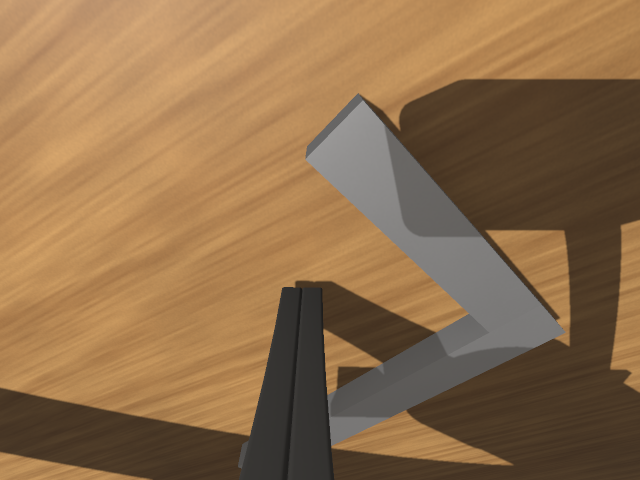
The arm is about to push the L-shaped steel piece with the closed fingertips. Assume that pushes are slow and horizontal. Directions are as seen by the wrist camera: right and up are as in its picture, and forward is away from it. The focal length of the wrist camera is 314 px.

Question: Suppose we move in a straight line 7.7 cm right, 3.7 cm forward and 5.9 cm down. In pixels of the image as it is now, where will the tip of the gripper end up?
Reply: [471, 413]

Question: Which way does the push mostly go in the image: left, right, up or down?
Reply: right

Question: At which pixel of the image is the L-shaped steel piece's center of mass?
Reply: [384, 357]

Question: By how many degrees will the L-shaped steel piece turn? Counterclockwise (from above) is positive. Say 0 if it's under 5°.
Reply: 0

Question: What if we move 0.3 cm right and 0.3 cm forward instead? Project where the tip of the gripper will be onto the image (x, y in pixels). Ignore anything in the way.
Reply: [312, 300]

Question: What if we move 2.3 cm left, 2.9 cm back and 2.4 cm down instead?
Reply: [208, 418]
